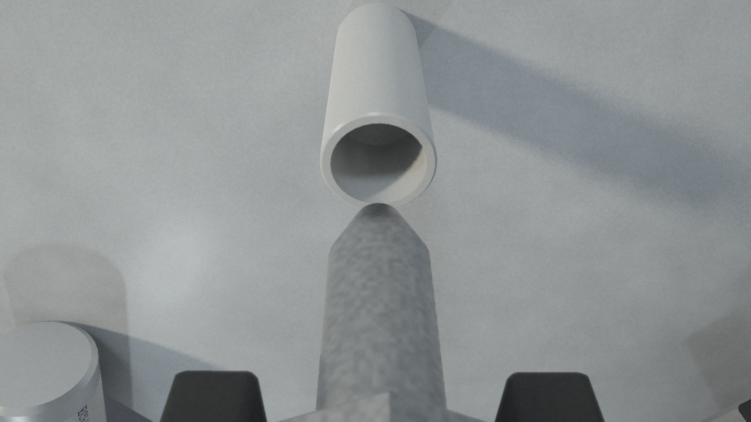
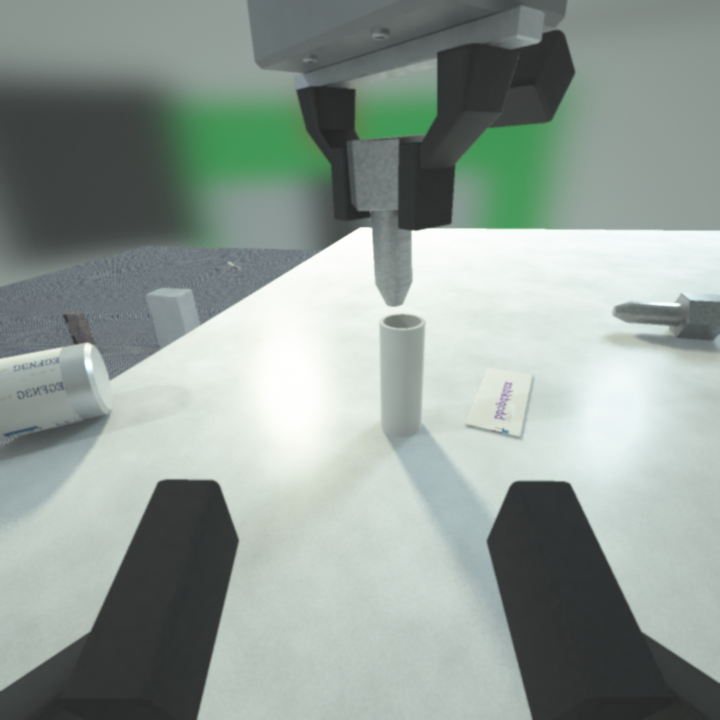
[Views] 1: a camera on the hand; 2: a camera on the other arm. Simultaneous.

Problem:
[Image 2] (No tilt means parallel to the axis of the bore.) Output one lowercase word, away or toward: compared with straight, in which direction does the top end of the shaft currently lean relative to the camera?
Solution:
toward
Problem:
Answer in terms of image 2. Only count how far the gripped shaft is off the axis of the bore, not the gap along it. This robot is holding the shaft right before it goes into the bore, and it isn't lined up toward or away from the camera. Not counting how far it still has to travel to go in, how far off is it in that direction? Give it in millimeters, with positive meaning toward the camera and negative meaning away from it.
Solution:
+3 mm
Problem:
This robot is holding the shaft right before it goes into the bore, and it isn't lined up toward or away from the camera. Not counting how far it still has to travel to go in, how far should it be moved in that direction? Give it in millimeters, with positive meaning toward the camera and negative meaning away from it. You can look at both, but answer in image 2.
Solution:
-3 mm
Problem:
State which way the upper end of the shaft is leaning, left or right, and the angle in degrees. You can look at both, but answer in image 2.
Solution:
Left, 2 degrees
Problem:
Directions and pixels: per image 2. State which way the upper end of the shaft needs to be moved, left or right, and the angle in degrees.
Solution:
Right, 2 degrees
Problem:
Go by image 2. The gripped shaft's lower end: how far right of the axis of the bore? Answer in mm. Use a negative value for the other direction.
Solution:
-3
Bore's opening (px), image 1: (378, 165)
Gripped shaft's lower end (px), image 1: (378, 219)
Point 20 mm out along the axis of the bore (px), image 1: (379, 243)
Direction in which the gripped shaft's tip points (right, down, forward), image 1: [-0.01, -0.67, 0.74]
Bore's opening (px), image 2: (402, 321)
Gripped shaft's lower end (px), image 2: (394, 303)
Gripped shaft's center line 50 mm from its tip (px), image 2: (389, 173)
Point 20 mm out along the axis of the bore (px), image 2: (402, 276)
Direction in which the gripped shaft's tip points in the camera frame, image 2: [0.08, 0.87, 0.49]
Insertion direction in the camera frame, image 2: [0.04, 0.89, 0.46]
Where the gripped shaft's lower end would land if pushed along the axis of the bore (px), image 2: (394, 323)
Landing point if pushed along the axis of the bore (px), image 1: (377, 187)
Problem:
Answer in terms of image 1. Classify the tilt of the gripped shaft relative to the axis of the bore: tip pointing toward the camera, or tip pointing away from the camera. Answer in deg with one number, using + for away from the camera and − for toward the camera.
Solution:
-3
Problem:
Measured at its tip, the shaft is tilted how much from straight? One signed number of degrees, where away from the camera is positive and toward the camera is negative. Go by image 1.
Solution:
-3°
